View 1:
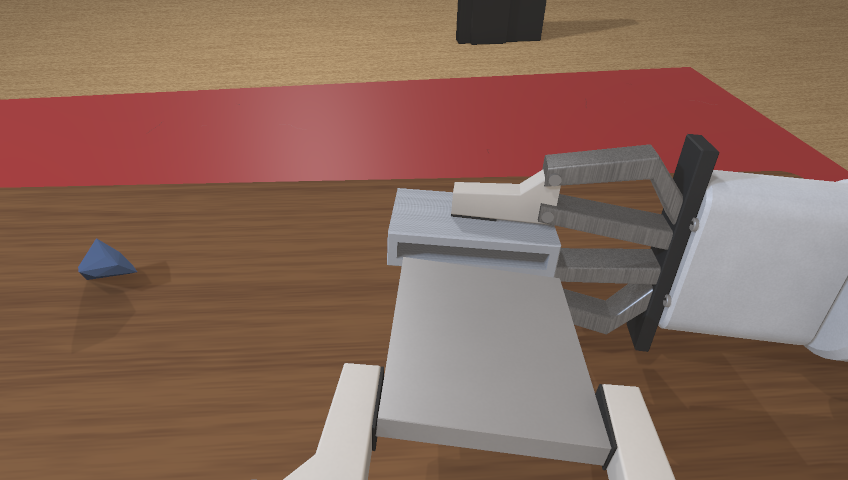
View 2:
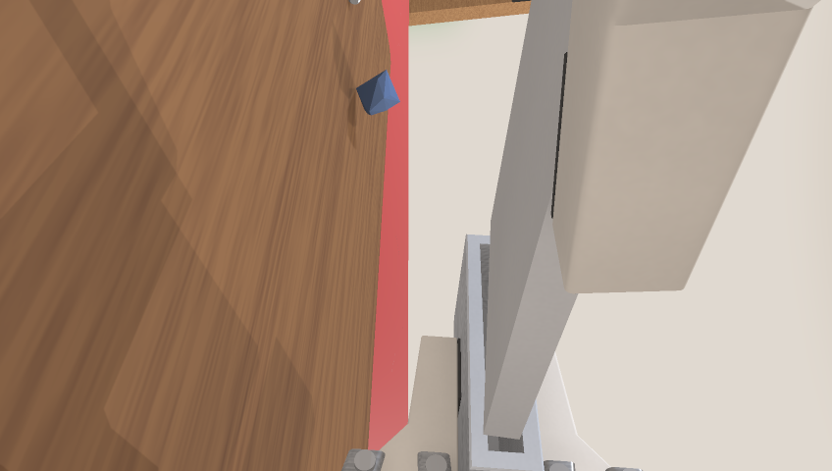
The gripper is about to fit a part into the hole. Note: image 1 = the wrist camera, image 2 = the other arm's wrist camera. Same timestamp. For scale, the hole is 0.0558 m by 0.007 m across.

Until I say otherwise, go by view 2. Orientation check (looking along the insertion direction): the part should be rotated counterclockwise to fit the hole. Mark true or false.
True
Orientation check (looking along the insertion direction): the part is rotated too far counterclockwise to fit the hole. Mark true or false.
False
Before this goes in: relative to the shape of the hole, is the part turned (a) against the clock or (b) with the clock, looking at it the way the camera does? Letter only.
b
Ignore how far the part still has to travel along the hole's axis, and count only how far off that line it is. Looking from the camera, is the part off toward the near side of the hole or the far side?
Near side
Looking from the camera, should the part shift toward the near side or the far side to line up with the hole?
Far side
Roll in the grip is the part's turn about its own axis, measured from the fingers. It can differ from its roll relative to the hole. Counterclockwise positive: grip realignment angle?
+4°
